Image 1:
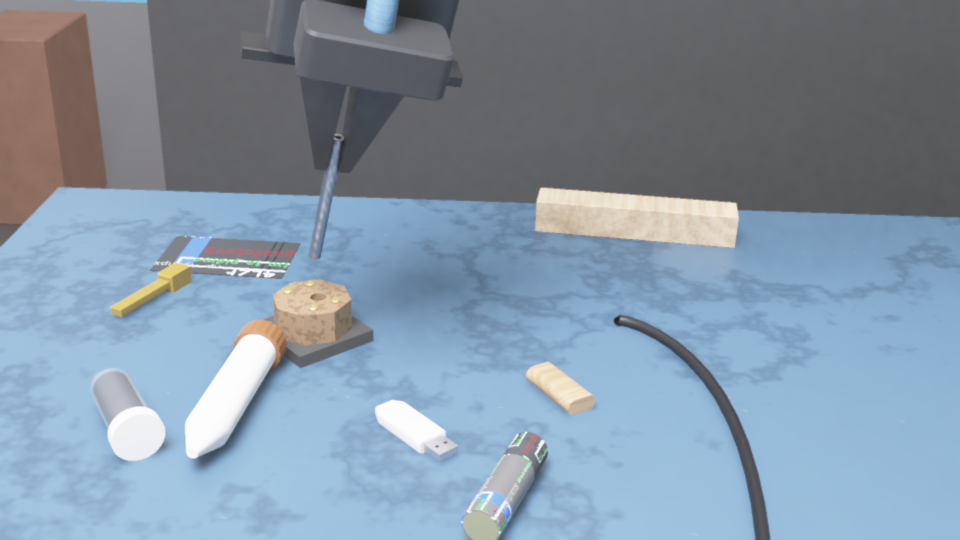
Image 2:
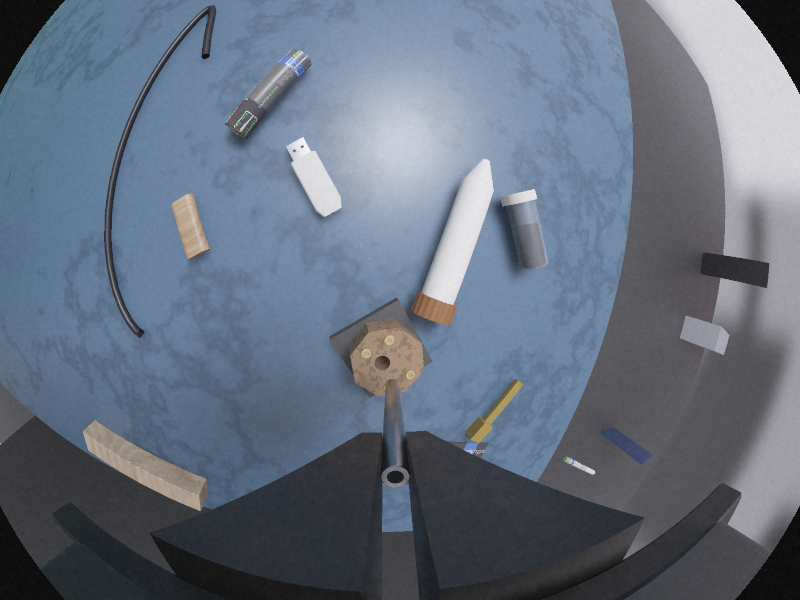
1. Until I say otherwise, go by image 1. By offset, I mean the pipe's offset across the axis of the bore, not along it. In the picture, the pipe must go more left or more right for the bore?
More right

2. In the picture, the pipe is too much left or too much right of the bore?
Too much left

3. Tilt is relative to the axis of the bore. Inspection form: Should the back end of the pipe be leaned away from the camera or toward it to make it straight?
The back end should be leaned 12° away from the camera.

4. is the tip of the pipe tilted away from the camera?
yes

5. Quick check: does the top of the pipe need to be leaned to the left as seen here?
Yes.

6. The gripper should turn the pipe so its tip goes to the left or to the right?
So the tip goes to the right.

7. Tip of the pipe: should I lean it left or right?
Right.
